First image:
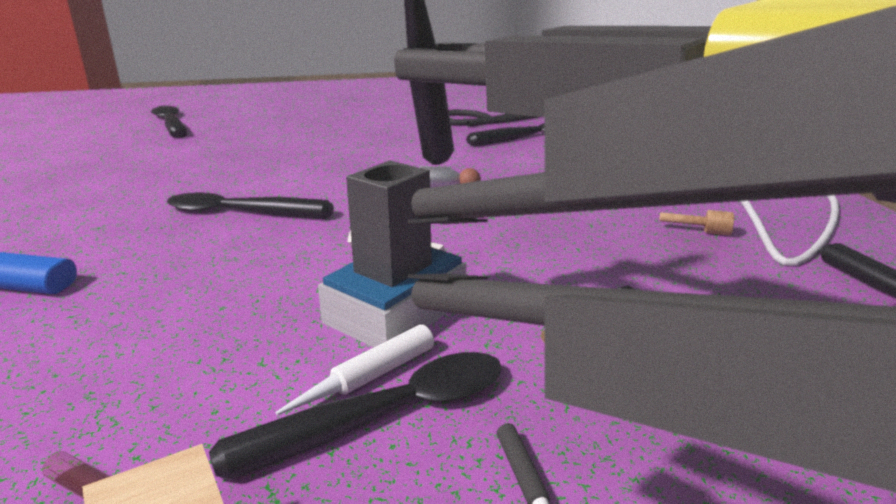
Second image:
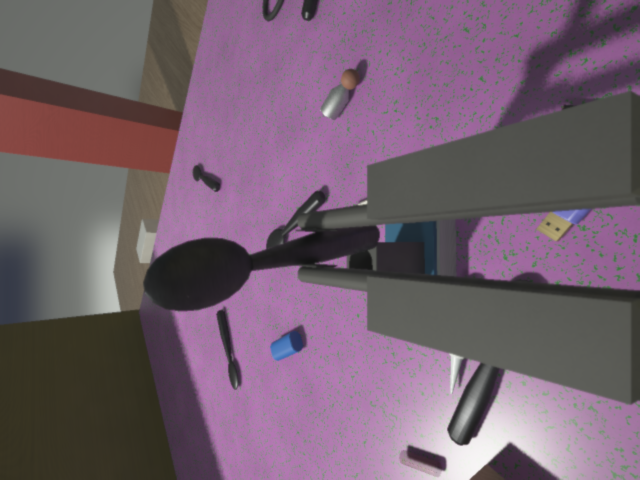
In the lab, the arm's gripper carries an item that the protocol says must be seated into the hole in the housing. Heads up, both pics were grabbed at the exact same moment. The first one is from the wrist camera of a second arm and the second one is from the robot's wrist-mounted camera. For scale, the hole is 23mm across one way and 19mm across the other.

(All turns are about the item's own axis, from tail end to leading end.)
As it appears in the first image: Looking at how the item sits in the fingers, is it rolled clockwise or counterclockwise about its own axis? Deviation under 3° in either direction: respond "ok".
clockwise
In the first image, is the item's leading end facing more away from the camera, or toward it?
away
